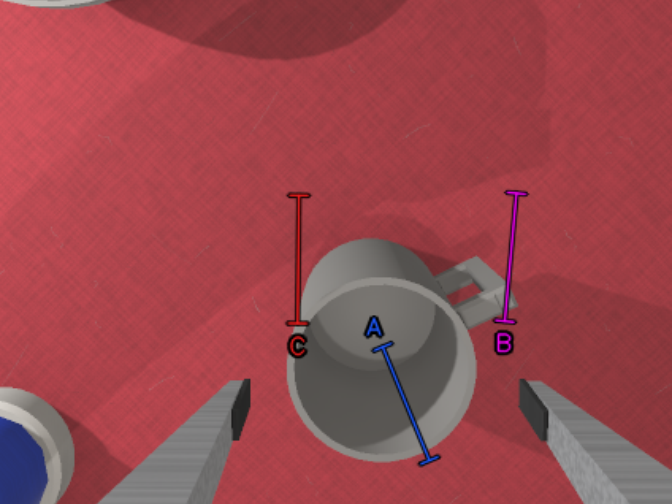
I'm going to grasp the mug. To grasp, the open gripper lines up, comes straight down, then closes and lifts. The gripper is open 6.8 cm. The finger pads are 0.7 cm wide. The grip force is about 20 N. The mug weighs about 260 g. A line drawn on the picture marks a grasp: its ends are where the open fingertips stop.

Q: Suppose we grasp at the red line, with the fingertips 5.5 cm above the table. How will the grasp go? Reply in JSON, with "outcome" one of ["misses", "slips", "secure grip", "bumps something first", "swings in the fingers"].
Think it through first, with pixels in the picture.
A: Open fingertips: (297, 323) and (298, 195)
Way in: a finger hits the mug at (288, 356).
Answer: {"outcome": "bumps something first"}
